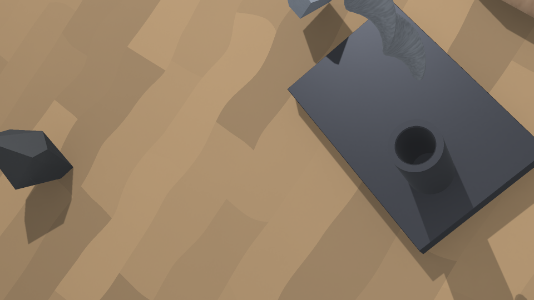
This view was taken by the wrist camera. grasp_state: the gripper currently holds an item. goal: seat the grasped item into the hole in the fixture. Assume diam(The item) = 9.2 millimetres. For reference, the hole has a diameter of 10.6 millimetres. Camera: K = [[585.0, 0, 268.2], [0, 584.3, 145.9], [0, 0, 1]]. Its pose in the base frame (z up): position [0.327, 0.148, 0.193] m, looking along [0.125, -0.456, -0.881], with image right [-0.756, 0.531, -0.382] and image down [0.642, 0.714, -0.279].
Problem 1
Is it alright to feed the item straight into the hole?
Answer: No. Tilt the item's upper end 7 degrees to the right and 2 degrees toward the viewer, pivoting on its bottom. Shift the item 9 mm to the left and 14 mm toward the viewer. Then push it straight in.
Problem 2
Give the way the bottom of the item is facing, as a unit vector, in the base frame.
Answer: [-0.10, 0.07, -0.99]
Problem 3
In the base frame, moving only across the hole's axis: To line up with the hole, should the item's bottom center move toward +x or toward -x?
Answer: +x
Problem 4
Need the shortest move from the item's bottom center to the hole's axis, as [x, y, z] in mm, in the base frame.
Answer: [12.6, 10.8, 0.0]
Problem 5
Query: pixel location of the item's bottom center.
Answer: (416, 64)
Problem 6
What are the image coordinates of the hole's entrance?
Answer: (415, 145)
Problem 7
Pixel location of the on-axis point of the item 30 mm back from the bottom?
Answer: (376, 10)
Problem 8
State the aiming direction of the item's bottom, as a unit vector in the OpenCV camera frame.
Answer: [0.49, 0.26, 0.83]
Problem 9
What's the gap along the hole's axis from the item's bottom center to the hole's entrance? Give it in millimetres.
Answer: 17 mm
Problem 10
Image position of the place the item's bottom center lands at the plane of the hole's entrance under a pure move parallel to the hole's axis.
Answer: (425, 89)
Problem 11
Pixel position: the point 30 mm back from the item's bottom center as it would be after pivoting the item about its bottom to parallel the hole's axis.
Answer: (393, 6)
